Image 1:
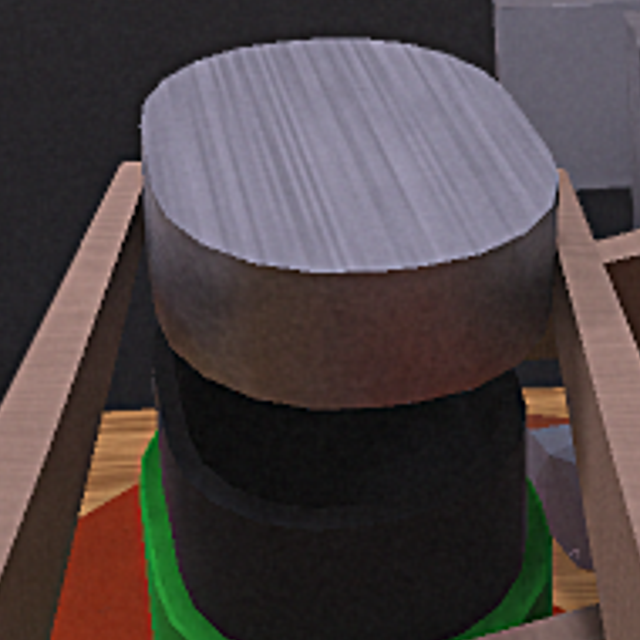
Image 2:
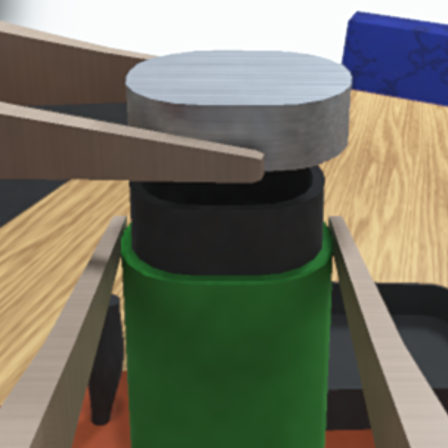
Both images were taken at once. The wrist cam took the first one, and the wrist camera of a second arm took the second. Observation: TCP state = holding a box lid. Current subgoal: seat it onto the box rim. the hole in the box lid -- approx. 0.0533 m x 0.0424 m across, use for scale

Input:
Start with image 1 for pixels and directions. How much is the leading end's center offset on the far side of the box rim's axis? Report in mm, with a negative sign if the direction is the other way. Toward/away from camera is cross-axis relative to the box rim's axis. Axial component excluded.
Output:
+4
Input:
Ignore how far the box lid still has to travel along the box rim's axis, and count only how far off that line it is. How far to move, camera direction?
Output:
4 mm toward the camera.
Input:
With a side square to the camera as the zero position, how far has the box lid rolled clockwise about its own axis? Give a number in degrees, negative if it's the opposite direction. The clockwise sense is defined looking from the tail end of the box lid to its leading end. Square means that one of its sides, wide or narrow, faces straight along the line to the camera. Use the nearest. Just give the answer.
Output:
-12
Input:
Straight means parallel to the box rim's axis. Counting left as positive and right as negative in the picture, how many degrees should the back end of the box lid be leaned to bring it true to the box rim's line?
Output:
3°
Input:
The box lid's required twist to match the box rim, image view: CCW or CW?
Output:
CCW
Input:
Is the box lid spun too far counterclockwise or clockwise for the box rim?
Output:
Clockwise
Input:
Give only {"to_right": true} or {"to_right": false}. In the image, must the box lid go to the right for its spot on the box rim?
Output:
{"to_right": false}
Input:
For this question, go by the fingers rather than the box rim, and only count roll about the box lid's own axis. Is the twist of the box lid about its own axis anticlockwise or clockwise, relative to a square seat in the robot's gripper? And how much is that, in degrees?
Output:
Anticlockwise, 13°
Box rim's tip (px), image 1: (331,369)
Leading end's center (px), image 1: (341,258)
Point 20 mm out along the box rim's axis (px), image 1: (325,224)
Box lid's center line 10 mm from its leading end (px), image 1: (341,185)
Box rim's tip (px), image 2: (227,174)
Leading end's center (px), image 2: (239,132)
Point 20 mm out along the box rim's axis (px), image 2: (226,104)
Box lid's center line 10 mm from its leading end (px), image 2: (238,97)
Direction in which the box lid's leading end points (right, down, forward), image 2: [0.01, 0.95, 0.30]
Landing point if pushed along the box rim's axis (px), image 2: (239,178)
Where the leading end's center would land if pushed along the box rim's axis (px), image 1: (345,350)
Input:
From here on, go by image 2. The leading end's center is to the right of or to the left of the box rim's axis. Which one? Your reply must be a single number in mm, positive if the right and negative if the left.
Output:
+3
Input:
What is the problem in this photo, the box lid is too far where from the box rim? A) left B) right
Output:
B
